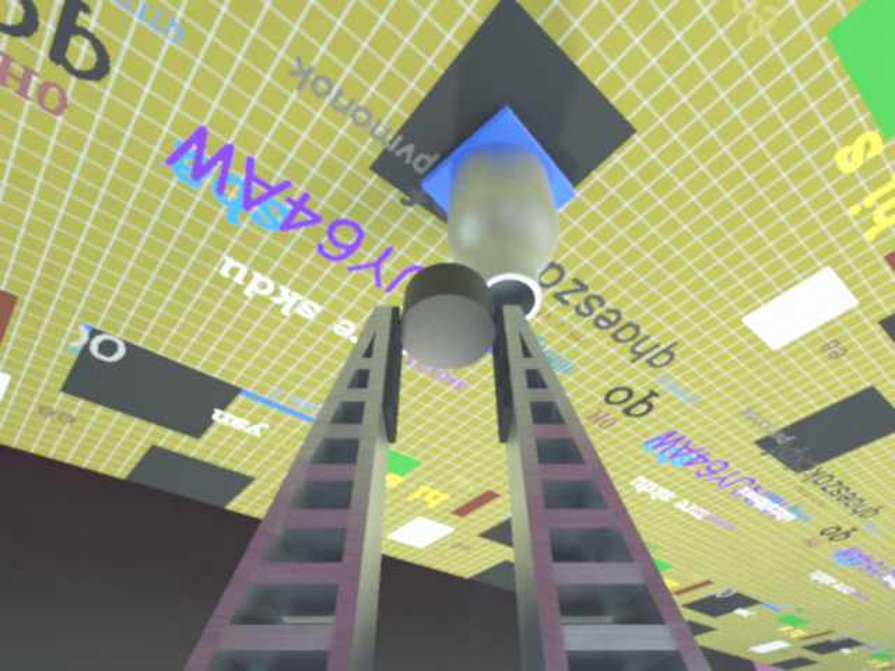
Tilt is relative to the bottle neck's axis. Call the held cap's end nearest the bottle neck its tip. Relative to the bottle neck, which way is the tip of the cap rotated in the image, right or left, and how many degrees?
Left, 2 degrees

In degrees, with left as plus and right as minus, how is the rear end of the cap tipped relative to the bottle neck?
-2°

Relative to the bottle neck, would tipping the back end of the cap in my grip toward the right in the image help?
No

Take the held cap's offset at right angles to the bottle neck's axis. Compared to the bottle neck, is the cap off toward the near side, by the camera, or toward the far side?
Toward the near side, 5.7 mm.

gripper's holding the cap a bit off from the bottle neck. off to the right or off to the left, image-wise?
to the left
